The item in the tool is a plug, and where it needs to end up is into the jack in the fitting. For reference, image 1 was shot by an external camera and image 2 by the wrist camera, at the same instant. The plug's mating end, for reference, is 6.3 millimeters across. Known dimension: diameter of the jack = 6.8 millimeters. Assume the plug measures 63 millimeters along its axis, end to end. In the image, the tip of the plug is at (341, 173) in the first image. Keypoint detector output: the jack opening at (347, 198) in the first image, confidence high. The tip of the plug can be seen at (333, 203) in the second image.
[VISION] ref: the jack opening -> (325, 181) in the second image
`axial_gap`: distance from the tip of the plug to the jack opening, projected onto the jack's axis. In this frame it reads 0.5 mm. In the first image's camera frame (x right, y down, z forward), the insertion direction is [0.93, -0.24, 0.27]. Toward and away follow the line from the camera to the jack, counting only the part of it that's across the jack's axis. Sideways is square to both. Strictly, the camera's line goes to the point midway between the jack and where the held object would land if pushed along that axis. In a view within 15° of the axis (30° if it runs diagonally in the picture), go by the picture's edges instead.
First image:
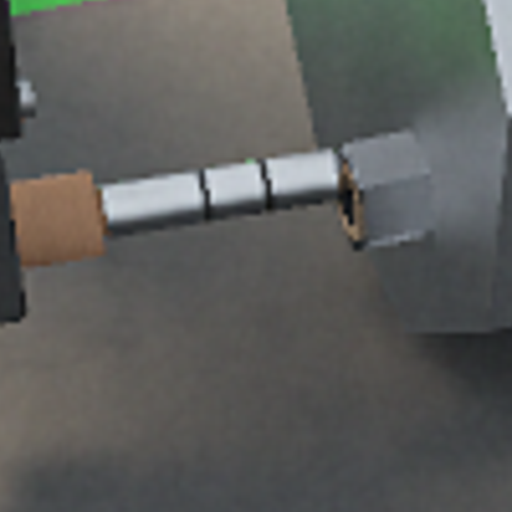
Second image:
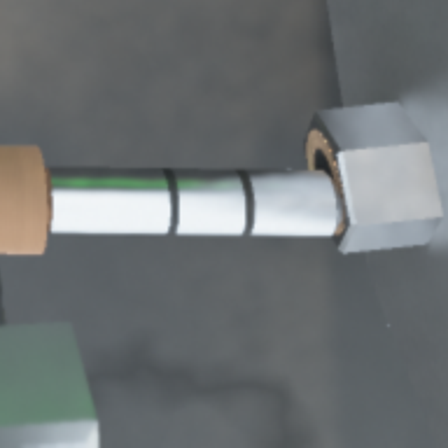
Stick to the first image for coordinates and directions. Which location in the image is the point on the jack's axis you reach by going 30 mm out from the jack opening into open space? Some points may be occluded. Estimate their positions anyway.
(110, 250)
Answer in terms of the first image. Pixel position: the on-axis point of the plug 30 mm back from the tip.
(96, 213)
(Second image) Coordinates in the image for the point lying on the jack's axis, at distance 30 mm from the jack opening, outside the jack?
(38, 212)
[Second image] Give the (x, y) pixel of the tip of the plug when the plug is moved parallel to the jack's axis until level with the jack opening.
(338, 202)
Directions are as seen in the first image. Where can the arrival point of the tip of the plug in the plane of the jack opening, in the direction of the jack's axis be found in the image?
(344, 173)
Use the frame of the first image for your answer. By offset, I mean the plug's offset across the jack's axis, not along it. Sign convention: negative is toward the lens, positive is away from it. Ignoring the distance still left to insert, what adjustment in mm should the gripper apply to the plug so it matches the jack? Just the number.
1
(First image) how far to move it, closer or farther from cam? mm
farther, 1 mm
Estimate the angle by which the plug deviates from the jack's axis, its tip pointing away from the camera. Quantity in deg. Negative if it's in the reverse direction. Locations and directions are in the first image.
-8
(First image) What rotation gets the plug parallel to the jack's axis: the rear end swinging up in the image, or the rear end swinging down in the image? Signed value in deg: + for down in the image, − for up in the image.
3
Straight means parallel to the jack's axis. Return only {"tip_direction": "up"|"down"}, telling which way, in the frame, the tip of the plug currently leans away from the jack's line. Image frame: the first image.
{"tip_direction": "down"}
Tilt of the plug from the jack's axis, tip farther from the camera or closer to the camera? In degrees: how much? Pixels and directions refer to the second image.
Farther, 5 degrees
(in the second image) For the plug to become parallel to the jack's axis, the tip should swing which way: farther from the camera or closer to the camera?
Closer
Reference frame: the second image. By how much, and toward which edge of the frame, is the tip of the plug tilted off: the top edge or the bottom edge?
6° toward the bottom edge
